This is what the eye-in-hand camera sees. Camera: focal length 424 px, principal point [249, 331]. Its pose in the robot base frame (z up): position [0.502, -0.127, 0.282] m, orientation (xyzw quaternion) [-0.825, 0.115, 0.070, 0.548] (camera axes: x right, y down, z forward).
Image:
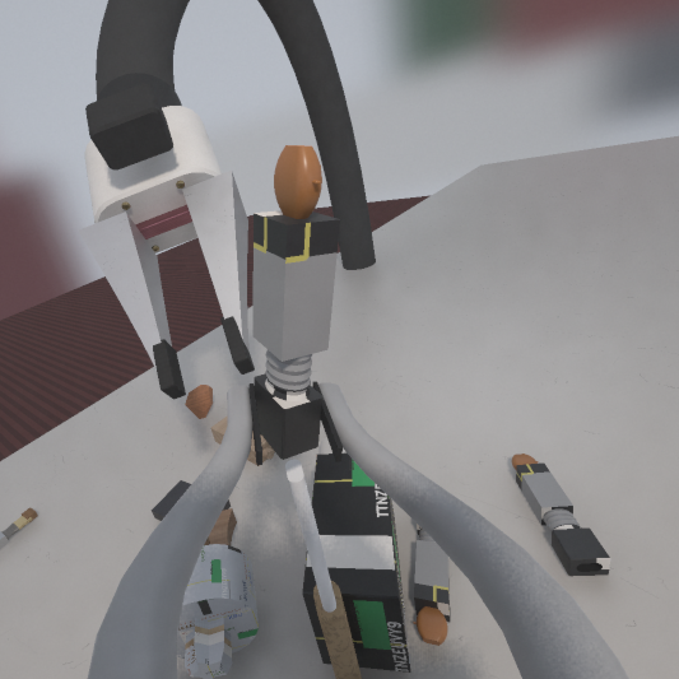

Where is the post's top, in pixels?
[294, 470]

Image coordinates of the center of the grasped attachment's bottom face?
[284, 435]

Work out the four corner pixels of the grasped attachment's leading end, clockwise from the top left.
[252, 424], [287, 413], [319, 447], [281, 461]

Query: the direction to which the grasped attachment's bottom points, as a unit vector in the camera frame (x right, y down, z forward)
[0.00, 0.90, 0.43]

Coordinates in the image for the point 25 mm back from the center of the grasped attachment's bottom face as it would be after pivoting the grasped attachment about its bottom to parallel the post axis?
[266, 366]

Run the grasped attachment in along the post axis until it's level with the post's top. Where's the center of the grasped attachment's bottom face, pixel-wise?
[295, 476]

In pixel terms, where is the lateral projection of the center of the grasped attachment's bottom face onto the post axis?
[283, 430]

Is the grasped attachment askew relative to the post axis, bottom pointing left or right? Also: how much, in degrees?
14 degrees left

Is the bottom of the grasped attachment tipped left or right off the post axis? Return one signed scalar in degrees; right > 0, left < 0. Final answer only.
-14

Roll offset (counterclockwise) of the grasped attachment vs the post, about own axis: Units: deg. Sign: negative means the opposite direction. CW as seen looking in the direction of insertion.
23

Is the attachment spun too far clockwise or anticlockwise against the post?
anticlockwise

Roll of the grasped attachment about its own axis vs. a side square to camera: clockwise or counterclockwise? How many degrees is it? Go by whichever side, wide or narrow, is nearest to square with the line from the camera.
33 degrees counterclockwise

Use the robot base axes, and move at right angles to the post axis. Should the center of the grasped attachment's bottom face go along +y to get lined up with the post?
yes

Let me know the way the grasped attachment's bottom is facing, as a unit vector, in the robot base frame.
[-0.24, 0.06, -0.97]

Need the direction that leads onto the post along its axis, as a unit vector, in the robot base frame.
[0.00, 0.00, -1.00]

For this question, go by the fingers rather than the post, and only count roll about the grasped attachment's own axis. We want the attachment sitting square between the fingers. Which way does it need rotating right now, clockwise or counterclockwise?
It needs rotating clockwise, by 23°.

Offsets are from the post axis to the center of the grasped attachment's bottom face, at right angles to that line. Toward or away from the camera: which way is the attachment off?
Toward the camera

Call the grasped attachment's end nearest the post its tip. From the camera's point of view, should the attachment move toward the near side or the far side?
Toward the far side.

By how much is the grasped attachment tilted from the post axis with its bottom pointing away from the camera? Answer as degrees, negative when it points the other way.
3
